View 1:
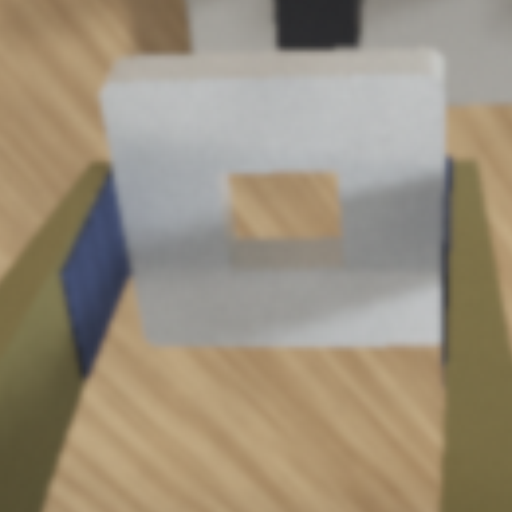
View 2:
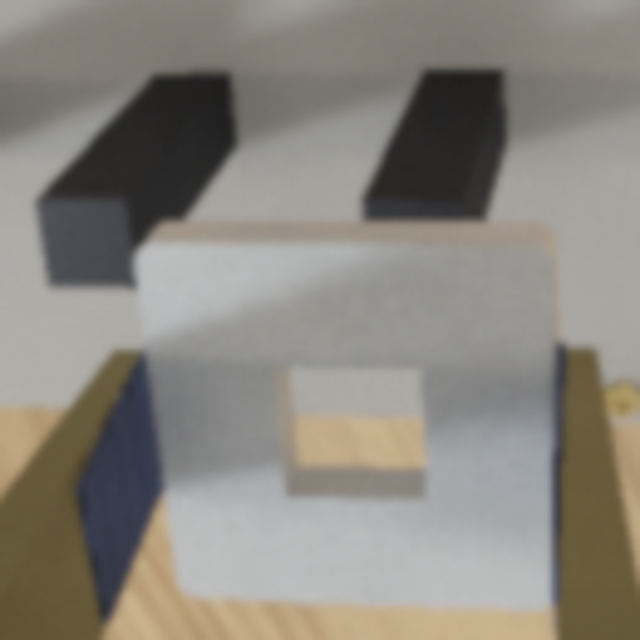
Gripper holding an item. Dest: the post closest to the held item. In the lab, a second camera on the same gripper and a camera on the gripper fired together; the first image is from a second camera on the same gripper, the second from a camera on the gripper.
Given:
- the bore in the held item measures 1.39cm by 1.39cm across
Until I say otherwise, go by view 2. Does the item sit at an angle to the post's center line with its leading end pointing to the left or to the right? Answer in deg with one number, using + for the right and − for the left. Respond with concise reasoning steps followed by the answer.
Leading end at (362,404)
10 mm back along its center line: (344,453)
If it were straight, that would be at (343,456)
The difference has a component of 0.1 px to the left
At about 10.83 px/mm, that's 0.1 / 10.83 = 0.0 mm
Its tail end leans asin(0.0 / 10) = 0° that way
Final answer: 0
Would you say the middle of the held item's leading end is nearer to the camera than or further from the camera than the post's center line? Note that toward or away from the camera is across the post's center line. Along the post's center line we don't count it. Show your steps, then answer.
View 2: leading end at (362,404), post at (413,247)
View 1: leading end at (286,191), post at (316,32)
Let g be the gap along the axis, d the offset away from view 2's camera, and s the offset to the right in view 2
s ≈ 0.6 mm
In view 2 it looks 16.1 mm out along the axis: 0.43 g + 0.9 d = 16.1
In view 1 it looks 19.6 mm out along the axis: 0.41 g - 0.9 d - 0.17 s = 19.6
Solving: g = 42.6 mm, d = -2.5 mm
Final answer: nearer
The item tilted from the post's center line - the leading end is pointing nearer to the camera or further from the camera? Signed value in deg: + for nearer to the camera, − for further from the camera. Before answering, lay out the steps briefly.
Leading end at (362,404)
10 mm back along its center line: (344,453)
If it were straight, that would be at (343,456)
The difference has a component of 4.1 px nearer to the camera
At about 9.05 px/mm, that's 4.1 / 9.05 = 0.5 mm
Its tail end leans asin(0.5 / 10) = 3° that way, so its leading end points further from the camera
Final answer: -3
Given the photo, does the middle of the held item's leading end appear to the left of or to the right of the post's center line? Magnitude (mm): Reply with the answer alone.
0.6 mm right
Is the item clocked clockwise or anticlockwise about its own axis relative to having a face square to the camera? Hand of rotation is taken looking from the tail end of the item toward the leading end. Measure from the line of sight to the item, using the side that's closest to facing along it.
anticlockwise
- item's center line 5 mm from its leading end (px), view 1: (283,214)
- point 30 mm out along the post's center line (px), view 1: (303,126)
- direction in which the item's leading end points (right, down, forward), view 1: [0.02, -0.53, 0.85]
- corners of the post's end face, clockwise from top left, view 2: (360,200), (461,200), (465,294), (367,292)
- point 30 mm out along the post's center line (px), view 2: (371,361)
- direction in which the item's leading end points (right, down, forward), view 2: [0.09, -0.42, 0.90]
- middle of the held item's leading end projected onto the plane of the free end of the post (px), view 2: (424,232)
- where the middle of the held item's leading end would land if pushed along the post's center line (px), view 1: (307,44)
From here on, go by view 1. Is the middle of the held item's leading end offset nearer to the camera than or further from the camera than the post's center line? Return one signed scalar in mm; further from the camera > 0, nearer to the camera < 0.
2.3
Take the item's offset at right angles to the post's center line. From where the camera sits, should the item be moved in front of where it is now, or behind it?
in front
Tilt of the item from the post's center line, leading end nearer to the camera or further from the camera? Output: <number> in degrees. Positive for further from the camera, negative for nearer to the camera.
-3
